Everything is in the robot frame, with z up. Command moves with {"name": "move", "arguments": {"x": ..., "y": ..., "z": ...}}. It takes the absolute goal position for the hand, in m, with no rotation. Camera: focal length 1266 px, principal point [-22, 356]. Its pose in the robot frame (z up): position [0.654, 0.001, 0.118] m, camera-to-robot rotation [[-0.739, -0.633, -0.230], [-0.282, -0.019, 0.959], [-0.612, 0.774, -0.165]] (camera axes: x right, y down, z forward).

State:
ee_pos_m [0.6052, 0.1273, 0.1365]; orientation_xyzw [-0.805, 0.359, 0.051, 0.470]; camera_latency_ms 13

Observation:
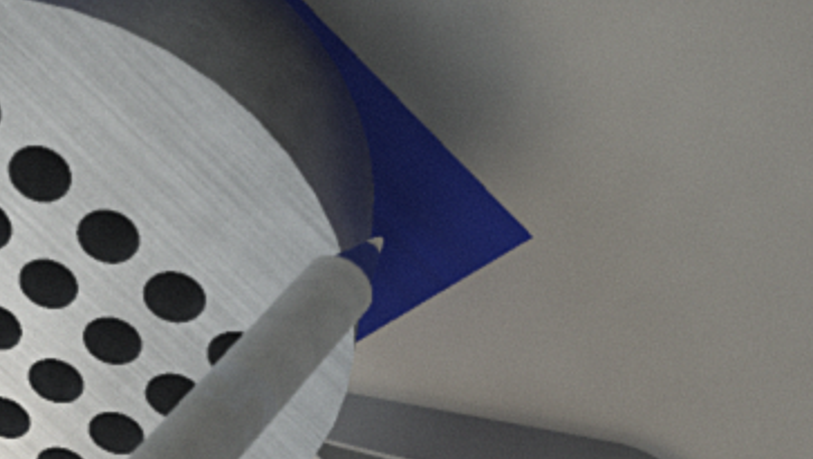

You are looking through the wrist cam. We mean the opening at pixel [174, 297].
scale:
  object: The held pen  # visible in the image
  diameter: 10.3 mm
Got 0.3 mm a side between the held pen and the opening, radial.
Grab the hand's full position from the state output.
[0.6052, 0.1273, 0.1365]

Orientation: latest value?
[-0.805, 0.359, 0.051, 0.470]

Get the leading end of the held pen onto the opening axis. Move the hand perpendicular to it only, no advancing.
{"name": "move", "arguments": {"x": 0.6130, "y": 0.1569, "z": 0.1600}}
